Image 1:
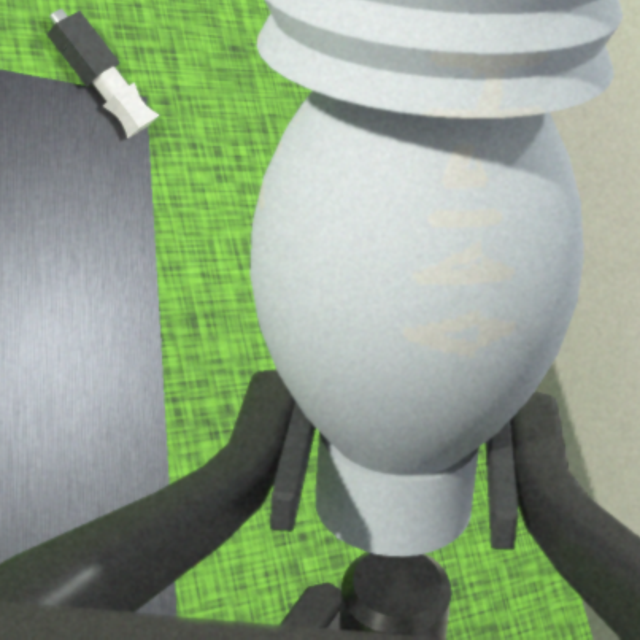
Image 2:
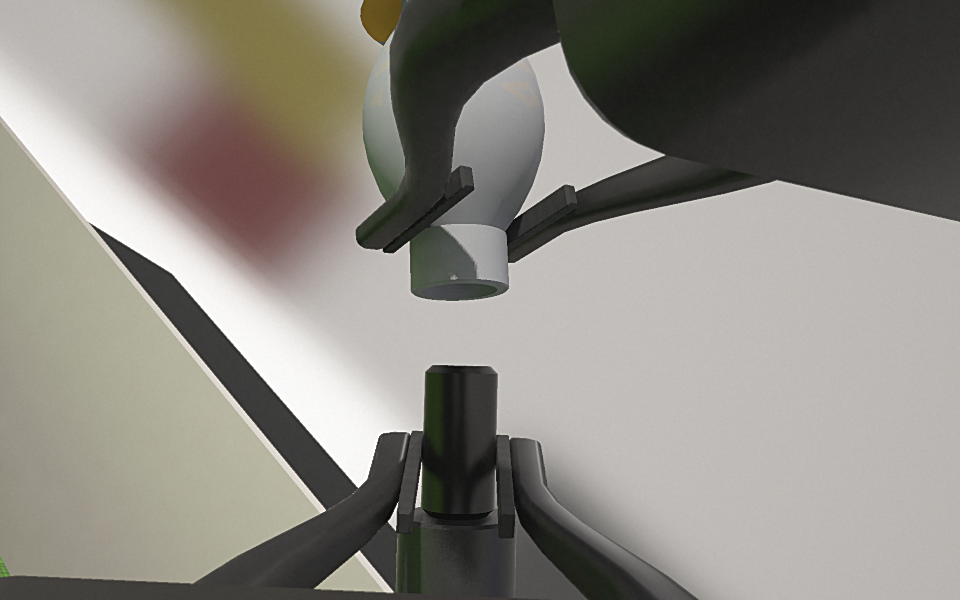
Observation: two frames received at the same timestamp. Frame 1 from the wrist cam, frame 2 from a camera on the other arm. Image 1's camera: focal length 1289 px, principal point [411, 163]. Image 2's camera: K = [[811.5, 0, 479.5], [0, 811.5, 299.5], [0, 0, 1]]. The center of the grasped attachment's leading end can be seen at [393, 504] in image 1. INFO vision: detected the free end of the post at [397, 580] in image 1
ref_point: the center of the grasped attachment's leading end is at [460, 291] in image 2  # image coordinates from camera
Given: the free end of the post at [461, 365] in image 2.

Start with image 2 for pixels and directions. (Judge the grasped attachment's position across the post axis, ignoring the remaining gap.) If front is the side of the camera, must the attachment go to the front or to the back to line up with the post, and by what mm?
To the back, 1.3 mm.
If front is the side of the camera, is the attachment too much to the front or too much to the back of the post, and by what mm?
Too much to the front, 1.3 mm.
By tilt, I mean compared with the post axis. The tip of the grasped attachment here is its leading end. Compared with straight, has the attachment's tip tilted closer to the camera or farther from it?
Closer to the camera.
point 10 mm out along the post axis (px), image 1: [402, 521]
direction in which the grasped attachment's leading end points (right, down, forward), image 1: [-0.08, 0.91, 0.40]
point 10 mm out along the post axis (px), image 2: [463, 310]
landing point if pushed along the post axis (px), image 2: [458, 365]
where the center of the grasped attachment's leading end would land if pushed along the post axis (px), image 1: [386, 585]
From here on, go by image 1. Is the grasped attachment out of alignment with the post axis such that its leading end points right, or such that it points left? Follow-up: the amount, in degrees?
0 degrees
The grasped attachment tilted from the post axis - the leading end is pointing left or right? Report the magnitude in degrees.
0 degrees
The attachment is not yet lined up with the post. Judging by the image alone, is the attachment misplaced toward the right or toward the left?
Toward the left
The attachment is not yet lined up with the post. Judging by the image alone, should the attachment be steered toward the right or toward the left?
Toward the right
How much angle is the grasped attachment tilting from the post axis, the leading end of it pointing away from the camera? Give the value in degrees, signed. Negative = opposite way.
-8
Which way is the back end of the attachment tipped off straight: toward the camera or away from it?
The back end is tipped away from the camera.
